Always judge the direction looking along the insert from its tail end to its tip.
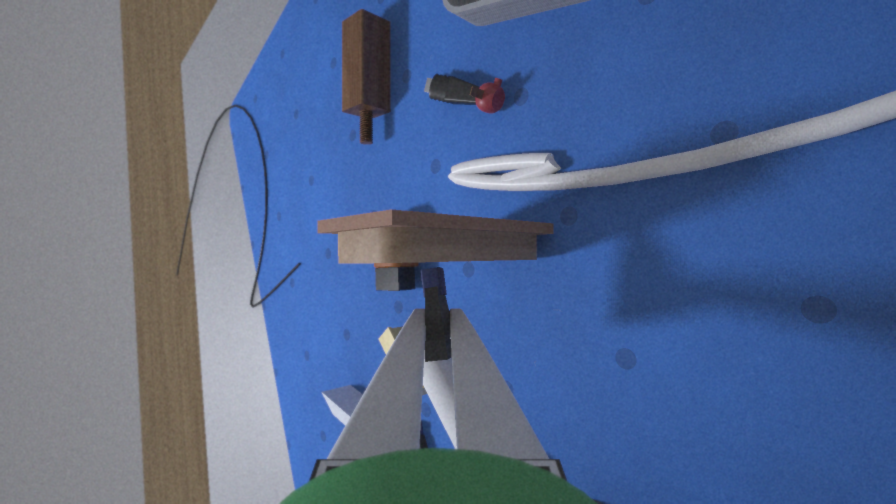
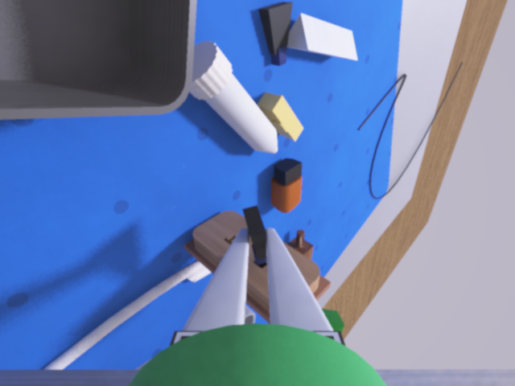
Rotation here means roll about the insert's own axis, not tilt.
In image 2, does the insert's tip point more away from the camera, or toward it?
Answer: away
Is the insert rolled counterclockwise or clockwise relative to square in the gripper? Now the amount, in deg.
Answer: 13° counterclockwise
